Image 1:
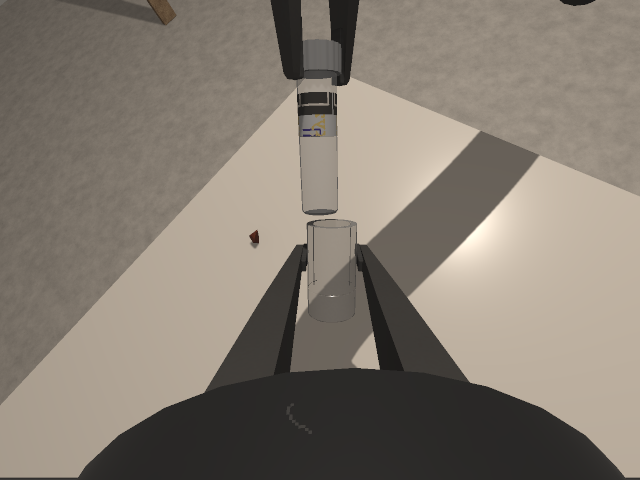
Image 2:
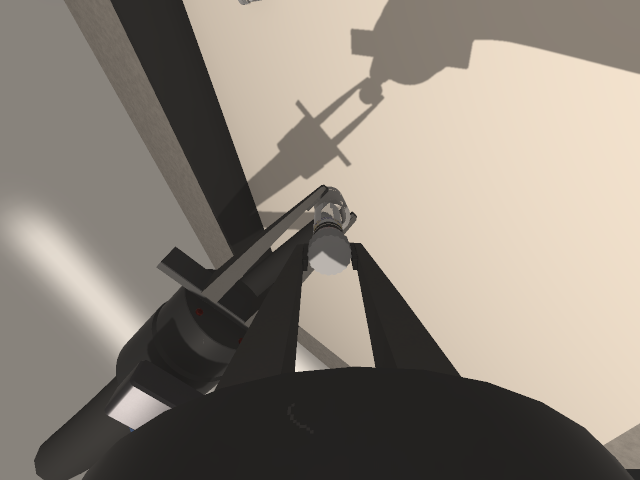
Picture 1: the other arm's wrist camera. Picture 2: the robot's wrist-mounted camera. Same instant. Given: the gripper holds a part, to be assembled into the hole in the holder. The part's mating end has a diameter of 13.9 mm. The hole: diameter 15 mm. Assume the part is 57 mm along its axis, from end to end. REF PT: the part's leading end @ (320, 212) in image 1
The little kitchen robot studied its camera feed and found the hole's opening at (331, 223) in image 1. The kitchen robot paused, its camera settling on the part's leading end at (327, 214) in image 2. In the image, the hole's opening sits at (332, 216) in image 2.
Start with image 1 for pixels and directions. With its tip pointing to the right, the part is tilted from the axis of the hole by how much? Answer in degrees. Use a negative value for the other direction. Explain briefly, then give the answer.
Tip at (320, 212)
50 mm back along its center line: (316, 68)
If it were straight, that would be at (319, 70)
The difference has a component of 3.3 px to the left
At about 2.88 px/mm, that's 3.3 / 2.88 = 1.1 mm
Its rear end leans asin(1.1 / 50) = 1° that way, so its tip points to the right
So: 1
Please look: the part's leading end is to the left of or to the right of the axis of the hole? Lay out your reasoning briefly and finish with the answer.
Tip at (320, 212), hole at (331, 223)
Gap along the axis ≈ 4.5 mm
Pushed straight in, it lands at (320, 223)
Its miss has a component of 11.6 px to the left
Scale that way ≈ 2.55 px/mm
Offset = 11.6 / 2.55 = 4.5 mm
So: left
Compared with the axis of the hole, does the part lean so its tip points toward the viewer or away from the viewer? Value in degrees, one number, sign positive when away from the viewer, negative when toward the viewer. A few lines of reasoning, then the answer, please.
If it were straight, the part would be seen about 81° from end-on
It's seen about 79° from end-on
Its rear end leans 81 - 79 = 2° toward the viewer, so its tip points away from the viewer
So: 2
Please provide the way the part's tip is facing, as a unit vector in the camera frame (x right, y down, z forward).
[0.02, 0.96, 0.29]
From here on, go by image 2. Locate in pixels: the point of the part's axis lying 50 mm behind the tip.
(329, 249)
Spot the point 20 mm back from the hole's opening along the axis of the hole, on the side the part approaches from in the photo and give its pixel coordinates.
(336, 227)
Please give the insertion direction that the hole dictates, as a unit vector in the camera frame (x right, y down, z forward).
[-0.06, -0.36, 0.93]
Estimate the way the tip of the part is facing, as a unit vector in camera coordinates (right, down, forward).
[-0.01, -0.38, 0.93]
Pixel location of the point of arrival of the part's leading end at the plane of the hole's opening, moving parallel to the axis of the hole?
(326, 212)
